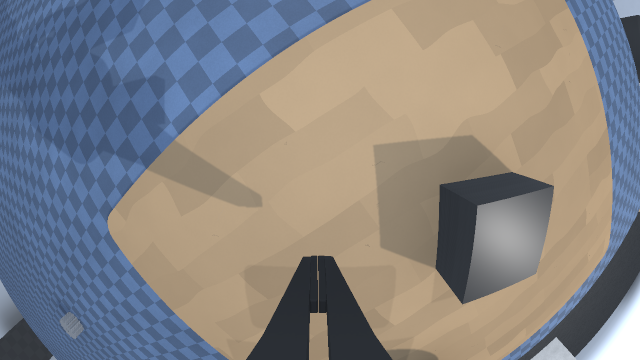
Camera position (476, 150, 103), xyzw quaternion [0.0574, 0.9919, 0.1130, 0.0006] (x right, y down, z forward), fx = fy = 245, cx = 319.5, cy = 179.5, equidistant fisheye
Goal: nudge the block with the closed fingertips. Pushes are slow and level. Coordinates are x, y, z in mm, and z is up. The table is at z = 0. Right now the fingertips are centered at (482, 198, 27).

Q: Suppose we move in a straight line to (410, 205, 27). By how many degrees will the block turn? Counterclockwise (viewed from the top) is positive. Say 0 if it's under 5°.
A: 0

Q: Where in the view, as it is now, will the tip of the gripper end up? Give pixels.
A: (485, 246)

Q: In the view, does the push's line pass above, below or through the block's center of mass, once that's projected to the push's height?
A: Through it
